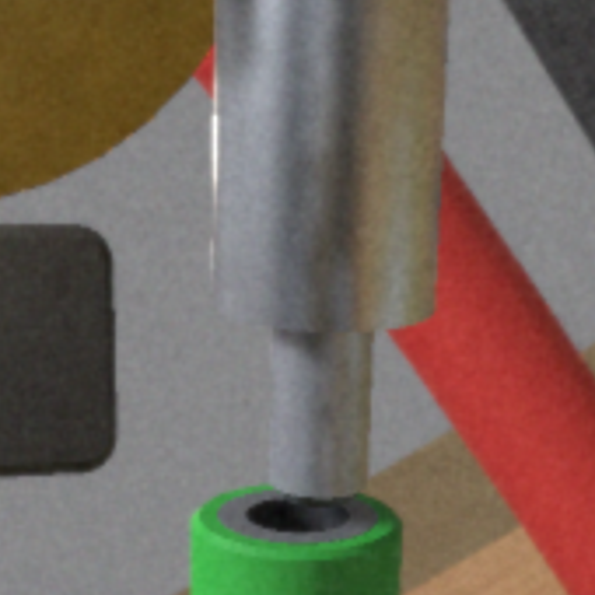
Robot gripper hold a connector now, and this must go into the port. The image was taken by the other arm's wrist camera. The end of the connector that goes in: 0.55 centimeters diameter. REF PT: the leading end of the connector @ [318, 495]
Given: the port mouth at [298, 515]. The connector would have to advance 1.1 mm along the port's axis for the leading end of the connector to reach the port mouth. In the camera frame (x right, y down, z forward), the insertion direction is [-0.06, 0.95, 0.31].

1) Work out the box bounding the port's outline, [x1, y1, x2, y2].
[245, 498, 350, 533]
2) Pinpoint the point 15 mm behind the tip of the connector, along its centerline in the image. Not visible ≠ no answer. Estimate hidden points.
[326, 231]
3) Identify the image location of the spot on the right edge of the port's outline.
[350, 517]
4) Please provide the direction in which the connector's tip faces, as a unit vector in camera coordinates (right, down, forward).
[-0.06, 0.95, 0.31]
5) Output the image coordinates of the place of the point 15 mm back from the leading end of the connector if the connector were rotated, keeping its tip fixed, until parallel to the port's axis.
[326, 231]
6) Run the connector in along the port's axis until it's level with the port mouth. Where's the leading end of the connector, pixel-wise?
[317, 513]
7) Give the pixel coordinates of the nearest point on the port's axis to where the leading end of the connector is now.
[298, 497]
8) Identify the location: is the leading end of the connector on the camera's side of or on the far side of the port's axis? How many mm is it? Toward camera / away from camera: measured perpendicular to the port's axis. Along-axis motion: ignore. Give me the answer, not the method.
0 mm
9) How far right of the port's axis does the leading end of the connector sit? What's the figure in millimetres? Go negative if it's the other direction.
1
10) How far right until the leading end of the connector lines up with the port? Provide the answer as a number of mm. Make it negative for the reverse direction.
-1
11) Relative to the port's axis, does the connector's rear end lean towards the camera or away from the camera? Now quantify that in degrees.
0 degrees
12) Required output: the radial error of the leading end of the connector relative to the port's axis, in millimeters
1
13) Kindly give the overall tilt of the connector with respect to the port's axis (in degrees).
0
